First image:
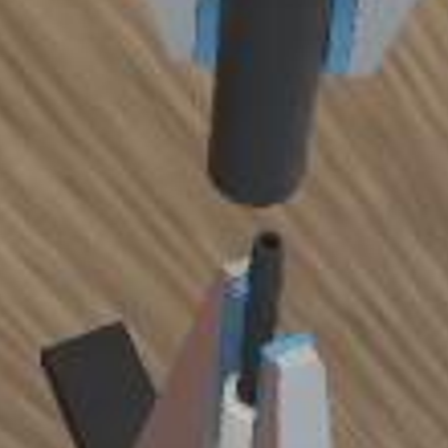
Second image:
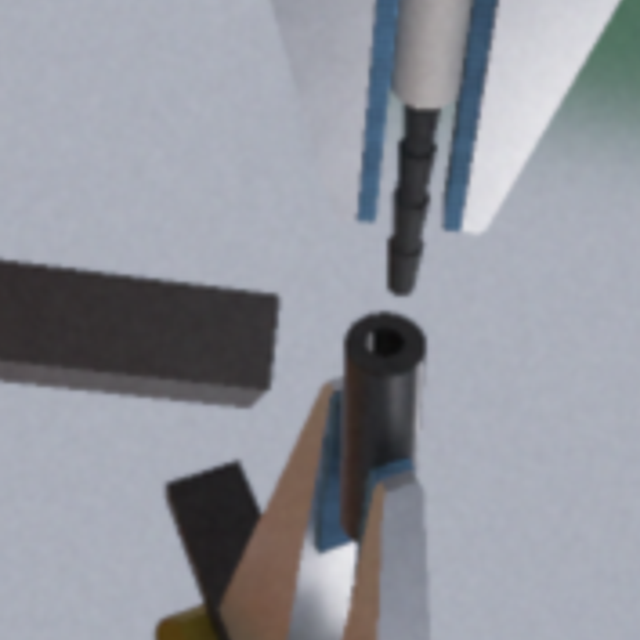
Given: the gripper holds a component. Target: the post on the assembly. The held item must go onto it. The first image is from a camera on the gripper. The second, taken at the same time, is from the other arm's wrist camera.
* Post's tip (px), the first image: (268, 242)
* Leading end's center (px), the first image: (255, 168)
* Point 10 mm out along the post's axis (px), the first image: (275, 180)
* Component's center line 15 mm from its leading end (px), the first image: (268, 67)
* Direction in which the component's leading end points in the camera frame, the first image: [-0.06, 0.74, 0.66]
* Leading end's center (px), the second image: (385, 342)
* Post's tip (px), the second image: (400, 286)
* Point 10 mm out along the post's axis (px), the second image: (393, 345)
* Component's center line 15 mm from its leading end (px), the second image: (381, 421)
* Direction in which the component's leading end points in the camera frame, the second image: [0.03, -0.80, -0.61]
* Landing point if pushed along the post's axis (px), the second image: (393, 272)
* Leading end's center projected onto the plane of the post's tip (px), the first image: (248, 241)
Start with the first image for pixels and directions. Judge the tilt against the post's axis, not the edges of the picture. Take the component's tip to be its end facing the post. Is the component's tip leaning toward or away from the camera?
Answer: It's leaning away from the camera.
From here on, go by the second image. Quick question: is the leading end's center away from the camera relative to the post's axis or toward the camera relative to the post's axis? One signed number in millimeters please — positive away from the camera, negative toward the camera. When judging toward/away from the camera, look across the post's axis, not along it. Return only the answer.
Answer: 1.9
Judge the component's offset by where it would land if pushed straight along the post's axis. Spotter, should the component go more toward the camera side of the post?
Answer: Yes
